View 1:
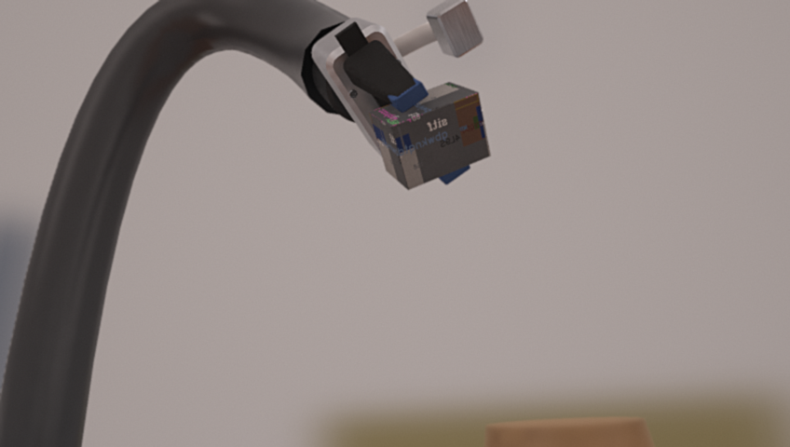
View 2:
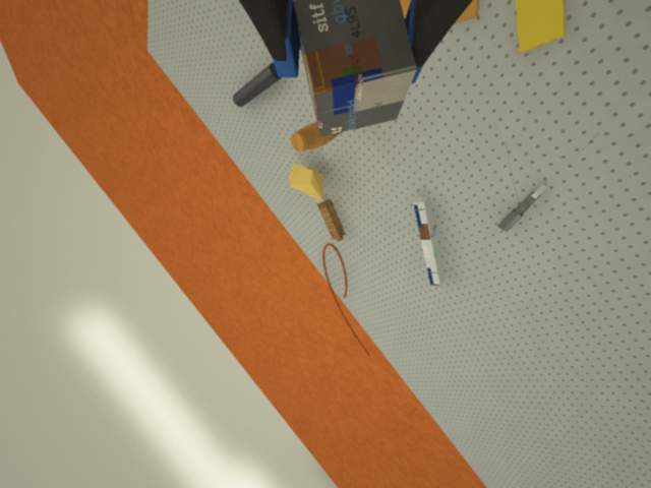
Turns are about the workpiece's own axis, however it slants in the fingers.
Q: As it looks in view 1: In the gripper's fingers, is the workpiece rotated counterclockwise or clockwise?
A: Clockwise
